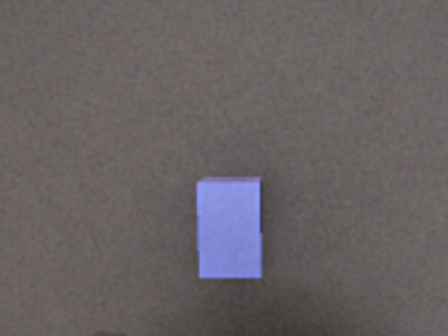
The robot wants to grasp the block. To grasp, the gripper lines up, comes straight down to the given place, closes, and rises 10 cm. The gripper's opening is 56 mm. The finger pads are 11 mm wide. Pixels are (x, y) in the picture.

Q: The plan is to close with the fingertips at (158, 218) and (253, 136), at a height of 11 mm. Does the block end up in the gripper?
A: No.
